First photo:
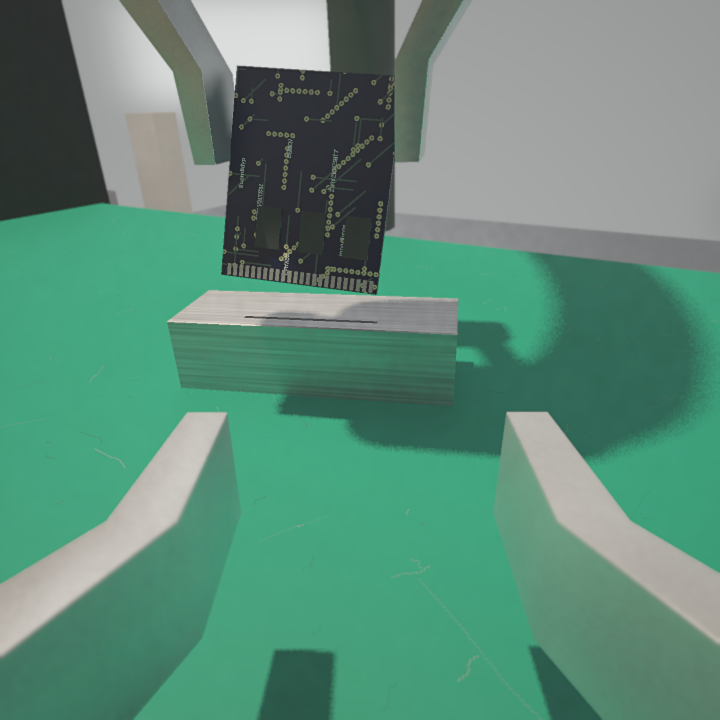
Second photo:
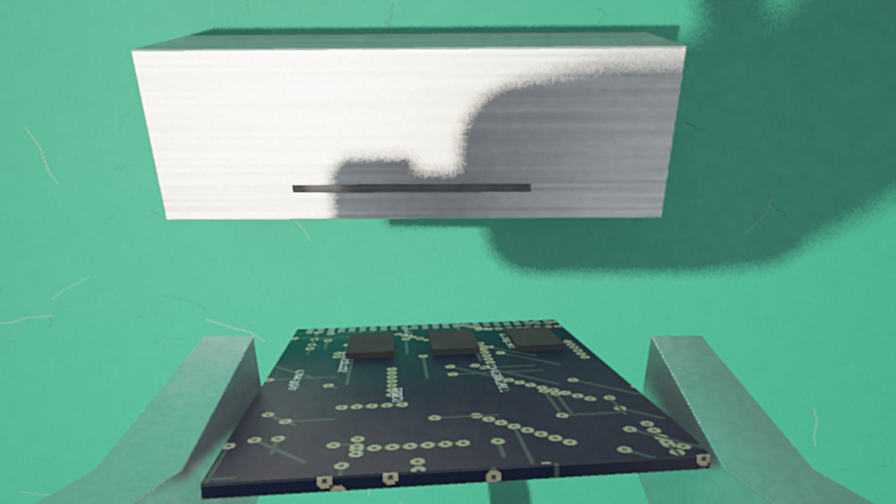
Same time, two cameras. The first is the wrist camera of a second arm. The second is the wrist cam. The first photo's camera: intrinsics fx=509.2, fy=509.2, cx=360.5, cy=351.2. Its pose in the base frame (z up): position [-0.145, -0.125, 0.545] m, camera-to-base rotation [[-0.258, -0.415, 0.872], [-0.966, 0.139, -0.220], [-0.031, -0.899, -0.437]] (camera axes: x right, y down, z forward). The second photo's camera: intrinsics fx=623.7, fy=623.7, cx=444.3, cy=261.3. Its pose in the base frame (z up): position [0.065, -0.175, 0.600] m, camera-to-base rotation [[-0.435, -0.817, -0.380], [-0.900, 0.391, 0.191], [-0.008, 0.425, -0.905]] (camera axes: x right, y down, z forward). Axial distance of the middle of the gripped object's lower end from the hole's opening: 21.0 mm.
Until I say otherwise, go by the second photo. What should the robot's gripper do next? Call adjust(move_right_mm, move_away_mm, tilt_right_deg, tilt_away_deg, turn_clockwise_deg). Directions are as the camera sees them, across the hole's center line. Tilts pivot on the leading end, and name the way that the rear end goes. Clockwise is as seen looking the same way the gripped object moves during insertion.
adjust(-6.5, -21.3, -3, 18, 0)

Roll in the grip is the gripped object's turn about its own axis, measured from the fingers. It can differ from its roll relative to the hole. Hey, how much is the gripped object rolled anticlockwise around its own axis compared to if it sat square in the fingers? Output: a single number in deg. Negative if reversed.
+1
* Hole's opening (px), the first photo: (309, 319)
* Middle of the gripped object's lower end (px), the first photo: (297, 284)
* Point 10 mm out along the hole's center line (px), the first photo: (307, 294)
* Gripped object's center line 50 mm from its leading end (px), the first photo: (314, 117)
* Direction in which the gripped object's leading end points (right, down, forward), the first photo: [-0.12, 0.98, 0.16]
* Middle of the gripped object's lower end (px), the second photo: (428, 327)
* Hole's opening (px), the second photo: (411, 188)
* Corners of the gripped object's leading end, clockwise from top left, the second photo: (300, 328), (551, 319), (551, 326), (301, 336)
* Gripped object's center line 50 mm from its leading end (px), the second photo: (453, 426)
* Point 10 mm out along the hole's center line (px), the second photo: (408, 204)
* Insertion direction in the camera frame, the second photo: [0.01, -0.43, 0.91]
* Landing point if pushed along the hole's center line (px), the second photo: (430, 279)
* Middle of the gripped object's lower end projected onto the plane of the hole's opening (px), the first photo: (303, 344)
